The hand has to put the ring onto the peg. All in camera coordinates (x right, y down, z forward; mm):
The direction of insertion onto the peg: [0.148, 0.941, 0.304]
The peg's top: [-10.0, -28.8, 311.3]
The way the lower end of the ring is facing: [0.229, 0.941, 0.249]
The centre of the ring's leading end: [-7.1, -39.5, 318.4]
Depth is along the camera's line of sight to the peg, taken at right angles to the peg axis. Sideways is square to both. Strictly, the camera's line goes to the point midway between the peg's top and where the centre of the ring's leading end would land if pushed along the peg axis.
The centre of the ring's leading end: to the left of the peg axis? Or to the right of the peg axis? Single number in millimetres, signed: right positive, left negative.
5

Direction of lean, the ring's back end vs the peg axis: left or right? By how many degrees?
4.6° left

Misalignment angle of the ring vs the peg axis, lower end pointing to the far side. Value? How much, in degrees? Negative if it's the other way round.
-3.3

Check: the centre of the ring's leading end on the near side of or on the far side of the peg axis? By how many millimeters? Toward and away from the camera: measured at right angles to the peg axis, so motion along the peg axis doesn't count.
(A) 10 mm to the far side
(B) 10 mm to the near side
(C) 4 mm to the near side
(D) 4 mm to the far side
A
